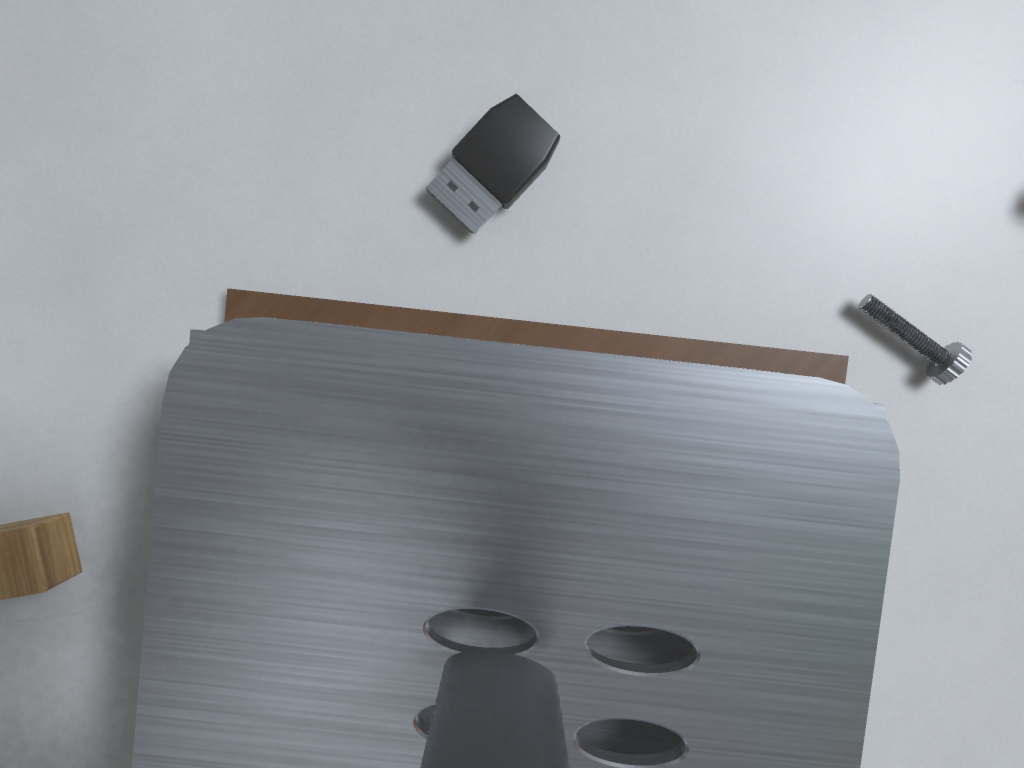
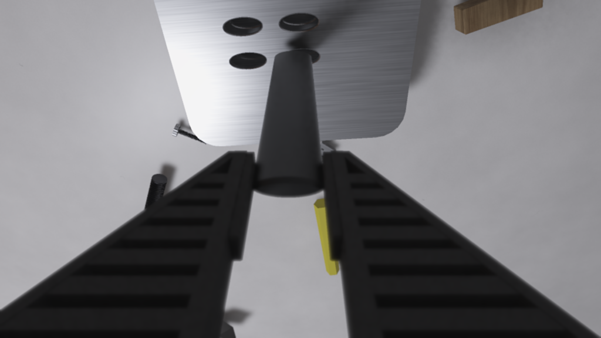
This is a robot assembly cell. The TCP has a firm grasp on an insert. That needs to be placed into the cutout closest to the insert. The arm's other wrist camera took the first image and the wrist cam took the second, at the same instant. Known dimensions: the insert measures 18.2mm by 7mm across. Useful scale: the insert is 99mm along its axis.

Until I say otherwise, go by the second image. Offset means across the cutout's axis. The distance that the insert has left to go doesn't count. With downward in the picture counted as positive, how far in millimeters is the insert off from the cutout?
-2.3 mm
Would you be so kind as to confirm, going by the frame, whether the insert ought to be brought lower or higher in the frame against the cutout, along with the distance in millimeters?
Lower, 2.3 mm
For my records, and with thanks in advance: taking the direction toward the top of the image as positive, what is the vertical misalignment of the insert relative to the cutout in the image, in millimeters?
+2.3 mm
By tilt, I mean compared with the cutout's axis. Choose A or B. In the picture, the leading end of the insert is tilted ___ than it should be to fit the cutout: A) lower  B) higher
B
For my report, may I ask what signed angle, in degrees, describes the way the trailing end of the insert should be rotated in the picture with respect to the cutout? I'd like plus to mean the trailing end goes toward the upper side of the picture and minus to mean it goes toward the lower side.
+3°
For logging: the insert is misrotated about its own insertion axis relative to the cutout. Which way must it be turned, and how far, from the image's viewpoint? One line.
counterclockwise 4 degrees
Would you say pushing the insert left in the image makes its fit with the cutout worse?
Yes
